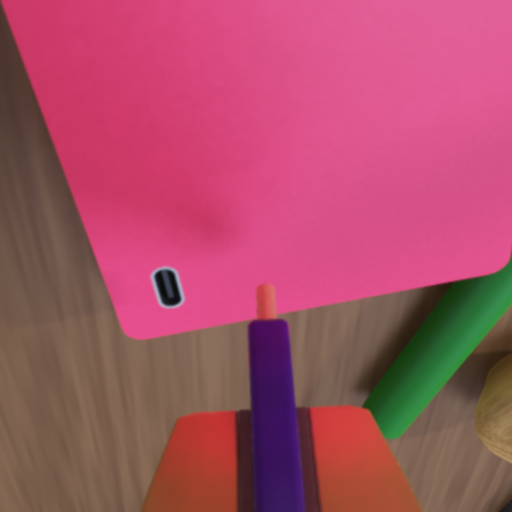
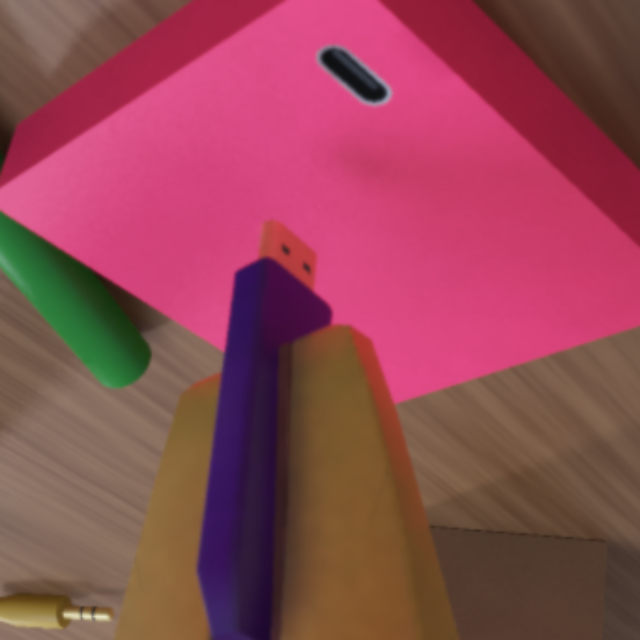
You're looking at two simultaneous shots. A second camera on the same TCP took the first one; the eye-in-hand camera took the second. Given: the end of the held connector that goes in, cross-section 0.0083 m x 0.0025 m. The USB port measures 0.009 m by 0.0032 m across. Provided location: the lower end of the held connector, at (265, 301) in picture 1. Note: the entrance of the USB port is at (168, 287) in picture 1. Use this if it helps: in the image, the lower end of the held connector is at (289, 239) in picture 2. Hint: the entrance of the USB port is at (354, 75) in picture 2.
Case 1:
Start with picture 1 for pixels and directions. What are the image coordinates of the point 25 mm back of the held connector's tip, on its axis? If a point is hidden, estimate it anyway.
(276, 479)

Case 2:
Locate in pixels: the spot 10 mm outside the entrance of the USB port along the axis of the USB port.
(172, 342)

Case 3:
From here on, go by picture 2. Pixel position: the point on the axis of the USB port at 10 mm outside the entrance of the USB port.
(340, 150)

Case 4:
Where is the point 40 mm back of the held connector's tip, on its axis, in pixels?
(256, 564)

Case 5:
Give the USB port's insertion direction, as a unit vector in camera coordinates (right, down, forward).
[0.16, -0.88, 0.44]

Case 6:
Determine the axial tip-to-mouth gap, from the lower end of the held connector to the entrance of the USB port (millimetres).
11 mm

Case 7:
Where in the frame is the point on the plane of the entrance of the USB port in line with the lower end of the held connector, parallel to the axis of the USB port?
(305, 160)

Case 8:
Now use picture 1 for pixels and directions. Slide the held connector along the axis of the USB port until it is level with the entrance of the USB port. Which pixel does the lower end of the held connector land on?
(253, 241)

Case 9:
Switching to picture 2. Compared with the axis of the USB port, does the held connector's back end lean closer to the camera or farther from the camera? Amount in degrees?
closer, 5°

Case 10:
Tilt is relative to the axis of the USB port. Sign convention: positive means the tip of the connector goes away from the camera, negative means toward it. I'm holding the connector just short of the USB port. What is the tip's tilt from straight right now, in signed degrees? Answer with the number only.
5

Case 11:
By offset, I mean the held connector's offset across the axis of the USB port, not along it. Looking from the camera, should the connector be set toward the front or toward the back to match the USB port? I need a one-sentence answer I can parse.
It should be set toward the front.

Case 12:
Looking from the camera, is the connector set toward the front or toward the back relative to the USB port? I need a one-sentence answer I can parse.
It is set toward the back.

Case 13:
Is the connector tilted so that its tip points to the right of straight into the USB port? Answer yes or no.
no

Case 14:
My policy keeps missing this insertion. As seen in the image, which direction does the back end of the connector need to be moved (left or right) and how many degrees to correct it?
Left, 4 degrees

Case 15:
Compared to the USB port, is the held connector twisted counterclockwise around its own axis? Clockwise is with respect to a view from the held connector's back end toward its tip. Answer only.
no

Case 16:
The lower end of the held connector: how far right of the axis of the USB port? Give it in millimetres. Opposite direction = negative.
-4

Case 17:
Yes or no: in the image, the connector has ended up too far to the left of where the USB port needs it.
Yes

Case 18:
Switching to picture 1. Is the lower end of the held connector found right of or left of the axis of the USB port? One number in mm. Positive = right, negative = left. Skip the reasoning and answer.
14

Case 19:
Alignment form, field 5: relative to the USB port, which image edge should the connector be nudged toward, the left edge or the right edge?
Left edge
